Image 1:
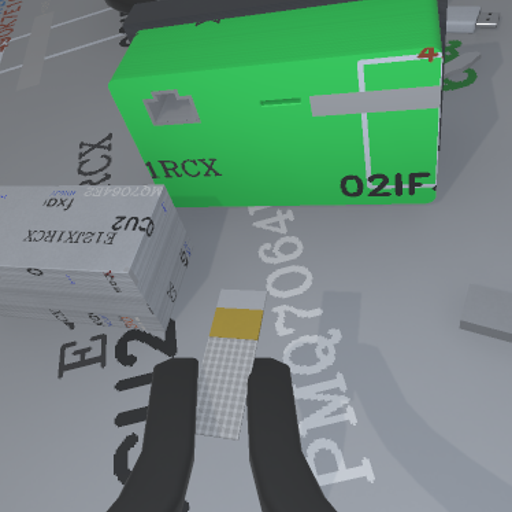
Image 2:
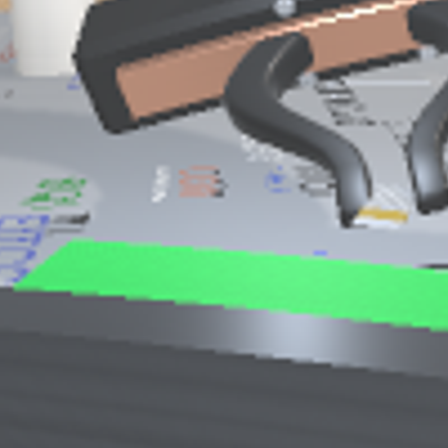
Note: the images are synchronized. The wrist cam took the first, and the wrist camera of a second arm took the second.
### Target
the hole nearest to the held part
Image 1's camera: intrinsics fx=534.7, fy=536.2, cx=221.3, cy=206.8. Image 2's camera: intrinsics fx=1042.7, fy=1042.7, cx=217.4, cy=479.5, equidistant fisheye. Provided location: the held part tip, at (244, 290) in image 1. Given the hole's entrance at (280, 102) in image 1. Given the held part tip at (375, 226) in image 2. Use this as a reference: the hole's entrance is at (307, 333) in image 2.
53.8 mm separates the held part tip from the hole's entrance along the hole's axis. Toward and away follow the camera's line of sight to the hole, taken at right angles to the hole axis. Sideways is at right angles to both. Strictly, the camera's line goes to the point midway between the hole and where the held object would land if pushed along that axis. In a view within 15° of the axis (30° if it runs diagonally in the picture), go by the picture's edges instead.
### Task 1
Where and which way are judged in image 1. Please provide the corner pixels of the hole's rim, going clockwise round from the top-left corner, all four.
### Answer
(260, 101), (299, 98), (300, 103), (261, 106)

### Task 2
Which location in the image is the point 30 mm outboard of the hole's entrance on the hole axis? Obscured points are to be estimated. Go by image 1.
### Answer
(261, 190)

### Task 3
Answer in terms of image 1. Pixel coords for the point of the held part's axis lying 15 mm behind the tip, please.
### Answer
(227, 365)

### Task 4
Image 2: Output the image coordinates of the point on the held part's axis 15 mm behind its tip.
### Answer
(390, 203)

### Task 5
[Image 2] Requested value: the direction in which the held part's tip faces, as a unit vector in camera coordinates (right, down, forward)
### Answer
[-0.33, 0.52, -0.79]

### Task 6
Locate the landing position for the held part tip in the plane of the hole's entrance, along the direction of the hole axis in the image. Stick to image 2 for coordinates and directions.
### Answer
(307, 347)

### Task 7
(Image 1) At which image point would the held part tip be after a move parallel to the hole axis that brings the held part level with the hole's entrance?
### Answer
(281, 109)

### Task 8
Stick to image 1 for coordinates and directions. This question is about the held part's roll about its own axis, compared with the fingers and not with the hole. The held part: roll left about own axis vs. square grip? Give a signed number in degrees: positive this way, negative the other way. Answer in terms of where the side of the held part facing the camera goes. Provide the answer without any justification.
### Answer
16

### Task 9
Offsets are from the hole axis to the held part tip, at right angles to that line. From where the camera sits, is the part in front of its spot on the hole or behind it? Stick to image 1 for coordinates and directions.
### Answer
behind

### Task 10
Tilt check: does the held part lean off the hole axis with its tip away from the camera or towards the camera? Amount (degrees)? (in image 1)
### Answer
1° towards
